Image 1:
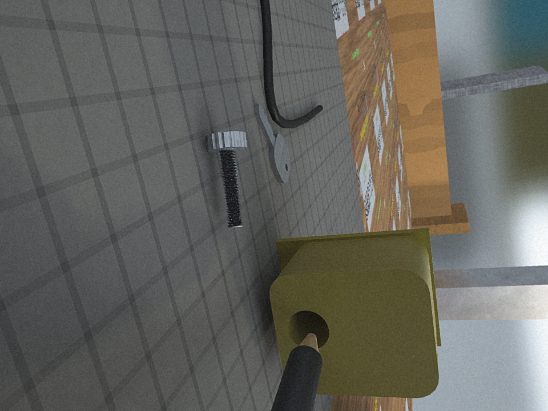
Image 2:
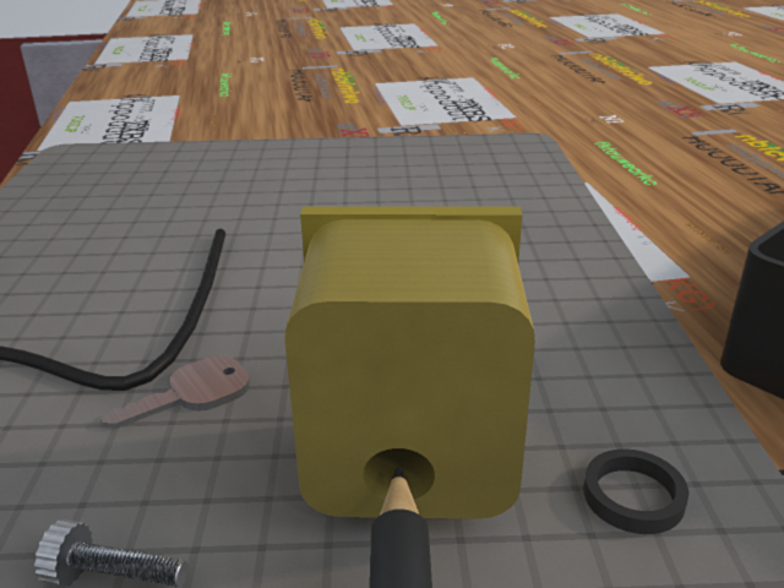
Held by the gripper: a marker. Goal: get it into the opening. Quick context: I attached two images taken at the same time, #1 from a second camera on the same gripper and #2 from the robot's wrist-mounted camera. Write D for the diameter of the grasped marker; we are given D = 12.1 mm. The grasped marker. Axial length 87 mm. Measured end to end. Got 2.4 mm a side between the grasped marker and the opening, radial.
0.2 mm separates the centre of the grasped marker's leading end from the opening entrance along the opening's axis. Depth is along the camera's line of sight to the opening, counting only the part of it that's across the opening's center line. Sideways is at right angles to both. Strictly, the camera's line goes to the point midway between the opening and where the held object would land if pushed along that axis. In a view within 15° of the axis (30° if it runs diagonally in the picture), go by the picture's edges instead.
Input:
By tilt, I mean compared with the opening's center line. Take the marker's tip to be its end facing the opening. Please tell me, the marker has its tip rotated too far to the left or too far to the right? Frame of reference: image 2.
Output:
Too far to the left.

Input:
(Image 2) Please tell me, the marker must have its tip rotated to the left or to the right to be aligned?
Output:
To the right.

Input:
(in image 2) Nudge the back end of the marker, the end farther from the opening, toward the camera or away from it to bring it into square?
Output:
Away from it

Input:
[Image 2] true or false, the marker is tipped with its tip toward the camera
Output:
false

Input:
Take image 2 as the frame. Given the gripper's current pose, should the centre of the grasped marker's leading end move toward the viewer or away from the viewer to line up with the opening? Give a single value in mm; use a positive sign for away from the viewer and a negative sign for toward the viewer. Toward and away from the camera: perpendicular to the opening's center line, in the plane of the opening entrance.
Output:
2.3

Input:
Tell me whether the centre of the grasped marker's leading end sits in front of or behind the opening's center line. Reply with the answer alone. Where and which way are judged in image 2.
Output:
in front
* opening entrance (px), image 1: [308, 330]
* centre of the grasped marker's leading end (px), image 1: [313, 330]
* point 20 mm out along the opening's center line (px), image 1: [295, 357]
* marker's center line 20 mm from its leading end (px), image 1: [305, 359]
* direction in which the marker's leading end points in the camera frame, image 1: [0.21, -0.26, 0.94]
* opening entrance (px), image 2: [398, 475]
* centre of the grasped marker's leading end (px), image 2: [398, 469]
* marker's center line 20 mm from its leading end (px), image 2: [399, 529]
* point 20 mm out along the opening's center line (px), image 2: [396, 542]
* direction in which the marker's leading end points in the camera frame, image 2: [0.00, -0.43, 0.90]
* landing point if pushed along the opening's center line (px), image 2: [398, 468]
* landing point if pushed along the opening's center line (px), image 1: [313, 330]
